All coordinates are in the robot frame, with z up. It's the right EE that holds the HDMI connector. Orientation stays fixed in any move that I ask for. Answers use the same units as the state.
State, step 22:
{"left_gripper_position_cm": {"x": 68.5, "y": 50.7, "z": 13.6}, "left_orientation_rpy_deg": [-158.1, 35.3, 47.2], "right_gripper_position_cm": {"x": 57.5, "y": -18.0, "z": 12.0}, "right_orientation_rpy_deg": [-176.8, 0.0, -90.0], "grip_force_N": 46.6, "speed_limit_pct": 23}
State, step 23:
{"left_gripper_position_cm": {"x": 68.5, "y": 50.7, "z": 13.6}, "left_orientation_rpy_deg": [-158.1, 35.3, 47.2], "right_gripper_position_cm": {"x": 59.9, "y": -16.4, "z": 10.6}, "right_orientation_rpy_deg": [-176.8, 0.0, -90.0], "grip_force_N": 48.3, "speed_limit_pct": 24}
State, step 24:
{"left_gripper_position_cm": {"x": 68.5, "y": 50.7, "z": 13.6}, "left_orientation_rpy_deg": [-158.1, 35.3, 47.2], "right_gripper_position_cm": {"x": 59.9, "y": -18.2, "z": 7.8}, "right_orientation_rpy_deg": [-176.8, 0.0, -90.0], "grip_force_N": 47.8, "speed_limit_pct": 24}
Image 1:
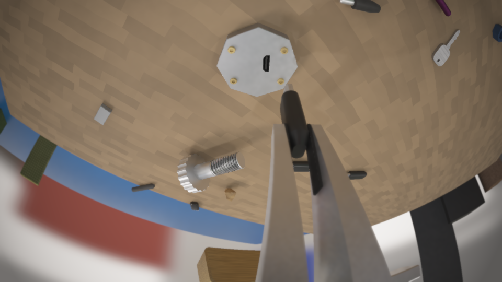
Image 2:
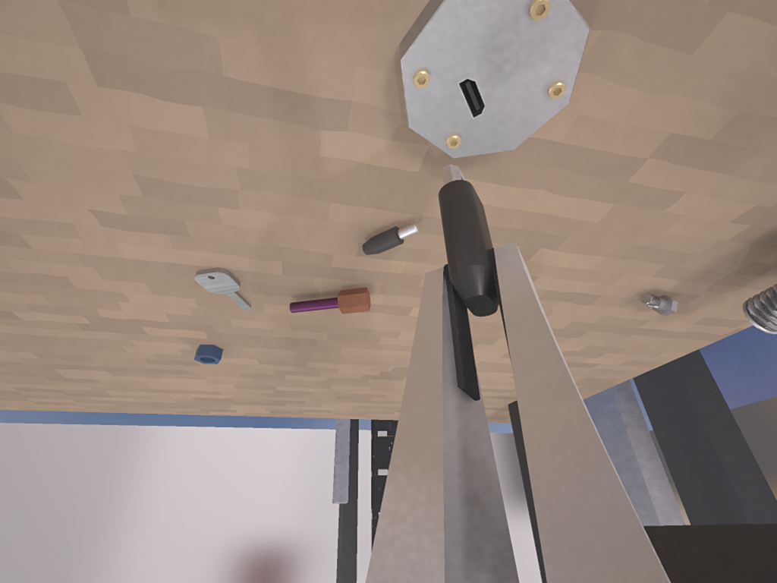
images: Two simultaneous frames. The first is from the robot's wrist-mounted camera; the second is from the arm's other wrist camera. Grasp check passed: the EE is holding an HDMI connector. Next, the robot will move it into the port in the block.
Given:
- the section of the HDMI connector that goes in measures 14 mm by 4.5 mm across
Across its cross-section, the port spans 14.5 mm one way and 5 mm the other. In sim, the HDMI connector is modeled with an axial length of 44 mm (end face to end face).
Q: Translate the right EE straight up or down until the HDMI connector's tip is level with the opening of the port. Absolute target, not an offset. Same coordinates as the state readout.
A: {"x": 59.9, "y": -18.2, "z": 4.3}
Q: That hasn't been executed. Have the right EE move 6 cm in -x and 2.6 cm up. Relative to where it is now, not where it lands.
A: {"x": -6.0, "y": 0.0, "z": 2.6}
